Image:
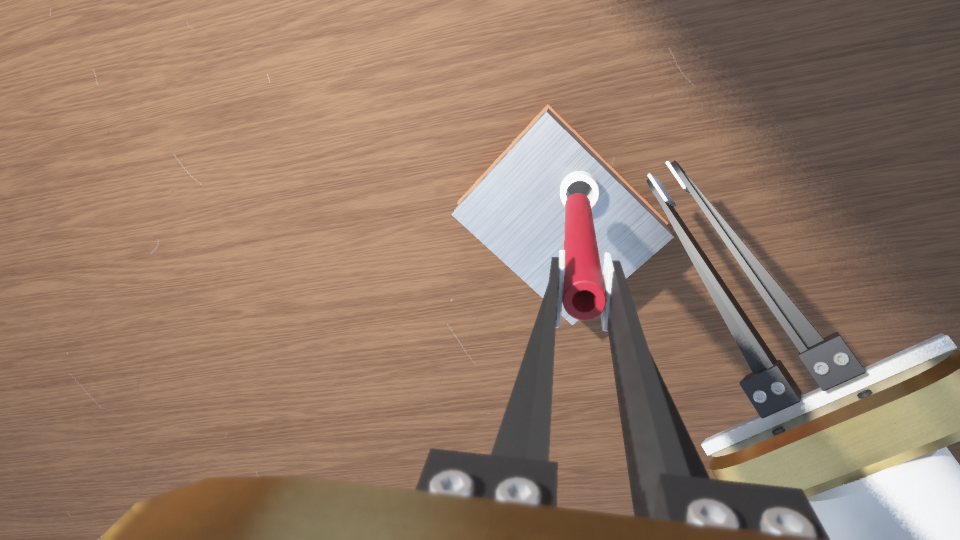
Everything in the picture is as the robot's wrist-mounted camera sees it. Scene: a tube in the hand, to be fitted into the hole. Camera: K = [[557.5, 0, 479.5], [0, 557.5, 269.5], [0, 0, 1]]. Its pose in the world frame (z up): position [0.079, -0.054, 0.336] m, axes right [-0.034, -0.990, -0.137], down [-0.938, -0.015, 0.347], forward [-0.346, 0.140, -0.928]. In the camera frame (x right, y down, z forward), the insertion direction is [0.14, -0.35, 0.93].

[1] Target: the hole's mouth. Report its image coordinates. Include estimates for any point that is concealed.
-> (579,193)
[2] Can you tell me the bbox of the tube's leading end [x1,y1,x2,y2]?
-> [565, 193, 590, 217]
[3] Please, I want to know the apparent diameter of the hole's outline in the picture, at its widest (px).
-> 27
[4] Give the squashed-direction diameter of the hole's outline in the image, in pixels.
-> 26
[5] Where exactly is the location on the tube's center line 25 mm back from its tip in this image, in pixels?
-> (578,218)
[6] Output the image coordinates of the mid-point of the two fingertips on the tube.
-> (582,279)
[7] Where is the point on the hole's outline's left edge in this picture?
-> (566,193)
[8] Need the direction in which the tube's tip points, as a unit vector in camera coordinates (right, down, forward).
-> [0.15, -0.33, 0.93]
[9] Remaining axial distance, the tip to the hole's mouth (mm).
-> Can't tell exactly from nearly end-on: about 7 to 38 mm. A look from the side would help.
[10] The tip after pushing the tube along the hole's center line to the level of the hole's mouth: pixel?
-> (576,192)
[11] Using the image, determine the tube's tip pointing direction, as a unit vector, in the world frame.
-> [-0.02, -0.01, -1.00]
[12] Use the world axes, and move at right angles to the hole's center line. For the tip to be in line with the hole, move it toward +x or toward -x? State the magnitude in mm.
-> 0.5 mm -x
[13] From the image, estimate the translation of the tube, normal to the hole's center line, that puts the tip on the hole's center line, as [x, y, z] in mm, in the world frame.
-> [-0.5, -1.6, 0.0]
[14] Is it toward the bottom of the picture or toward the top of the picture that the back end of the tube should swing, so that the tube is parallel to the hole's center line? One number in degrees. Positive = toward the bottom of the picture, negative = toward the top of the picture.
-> 1.1
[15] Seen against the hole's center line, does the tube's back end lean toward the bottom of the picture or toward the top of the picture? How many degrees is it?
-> 1.1 degrees up
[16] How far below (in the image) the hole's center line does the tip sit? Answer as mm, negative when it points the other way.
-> -0.4
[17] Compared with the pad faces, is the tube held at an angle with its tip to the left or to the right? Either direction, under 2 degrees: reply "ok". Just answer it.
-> ok
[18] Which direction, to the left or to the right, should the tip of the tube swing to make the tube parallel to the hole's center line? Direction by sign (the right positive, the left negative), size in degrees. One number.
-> -0.7
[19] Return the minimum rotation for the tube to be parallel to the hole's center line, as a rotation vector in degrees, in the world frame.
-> [1, -1, 0]
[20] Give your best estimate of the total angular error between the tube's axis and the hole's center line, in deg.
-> 1.3
